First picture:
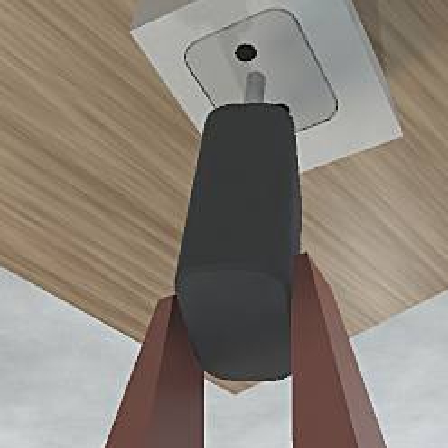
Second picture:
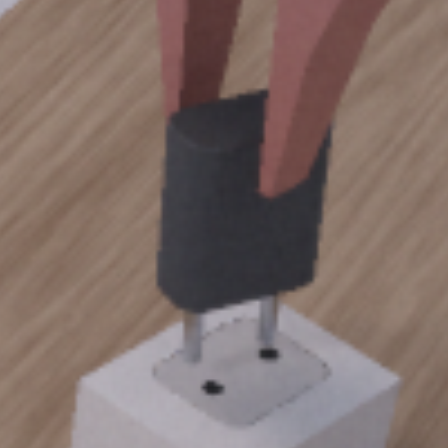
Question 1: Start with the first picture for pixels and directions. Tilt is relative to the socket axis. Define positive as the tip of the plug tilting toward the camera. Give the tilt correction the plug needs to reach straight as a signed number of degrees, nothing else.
-2
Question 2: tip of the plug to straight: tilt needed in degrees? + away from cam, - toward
+2°
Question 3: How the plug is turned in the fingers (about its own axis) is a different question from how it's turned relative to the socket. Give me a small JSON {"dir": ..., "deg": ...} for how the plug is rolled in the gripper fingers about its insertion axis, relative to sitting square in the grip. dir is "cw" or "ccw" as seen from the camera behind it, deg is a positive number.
{"dir": "cw", "deg": 20}
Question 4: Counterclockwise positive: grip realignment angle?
+20°
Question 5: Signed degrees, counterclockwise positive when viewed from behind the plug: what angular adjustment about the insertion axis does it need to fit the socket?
+20
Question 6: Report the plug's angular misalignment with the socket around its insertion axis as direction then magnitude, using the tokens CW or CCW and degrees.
CW 20
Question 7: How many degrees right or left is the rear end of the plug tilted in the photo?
4° left.
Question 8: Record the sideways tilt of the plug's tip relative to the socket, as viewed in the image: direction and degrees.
Right, 4°
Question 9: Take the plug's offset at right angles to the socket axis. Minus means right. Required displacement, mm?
-1 mm
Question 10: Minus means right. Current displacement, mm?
1 mm
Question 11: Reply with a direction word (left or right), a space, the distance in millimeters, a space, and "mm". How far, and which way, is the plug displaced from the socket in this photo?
left 1 mm
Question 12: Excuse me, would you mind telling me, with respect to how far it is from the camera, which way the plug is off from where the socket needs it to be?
Too far from the camera
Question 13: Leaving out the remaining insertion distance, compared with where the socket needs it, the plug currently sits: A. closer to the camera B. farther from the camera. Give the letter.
B
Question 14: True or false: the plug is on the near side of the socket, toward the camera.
False
